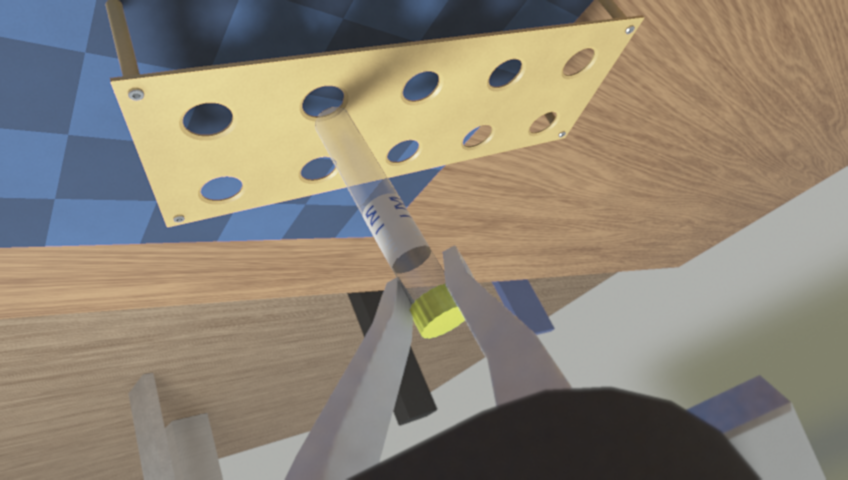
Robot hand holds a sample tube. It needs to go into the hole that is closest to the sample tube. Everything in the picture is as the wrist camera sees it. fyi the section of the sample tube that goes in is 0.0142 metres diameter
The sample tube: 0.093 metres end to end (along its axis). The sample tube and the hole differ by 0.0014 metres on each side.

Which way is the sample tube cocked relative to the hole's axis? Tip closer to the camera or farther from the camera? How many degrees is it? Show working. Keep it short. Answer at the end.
If it were straight, the sample tube would be seen about 51° from end-on
It's seen about 47° from end-on
Its back end leans 51 - 47 = 4° closer to the camera, so its tip points farther from the camera
Answer: Farther, 4 deg
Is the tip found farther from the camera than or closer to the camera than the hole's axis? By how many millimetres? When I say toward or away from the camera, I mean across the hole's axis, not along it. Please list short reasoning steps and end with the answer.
Tip at [331, 120], hole at [324, 103]
Gap along the axis ≈ 5.5 mm
Pushed straight in, it lands at [326, 109]
Its miss has a component of 6.4 px farther from the camera
Scale that way ≈ 1.75 px/mm
Offset = 6.4 / 1.75 = 3.7 mm
Answer: Farther, 3.7 mm
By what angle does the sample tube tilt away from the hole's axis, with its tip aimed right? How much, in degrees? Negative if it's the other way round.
-5
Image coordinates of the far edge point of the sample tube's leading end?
[336, 130]
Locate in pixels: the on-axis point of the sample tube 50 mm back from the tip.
[386, 216]
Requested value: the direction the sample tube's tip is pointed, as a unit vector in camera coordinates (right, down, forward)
[-0.46, -0.76, 0.46]
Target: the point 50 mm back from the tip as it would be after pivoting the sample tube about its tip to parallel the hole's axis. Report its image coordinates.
[378, 226]
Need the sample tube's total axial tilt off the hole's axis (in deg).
6 deg
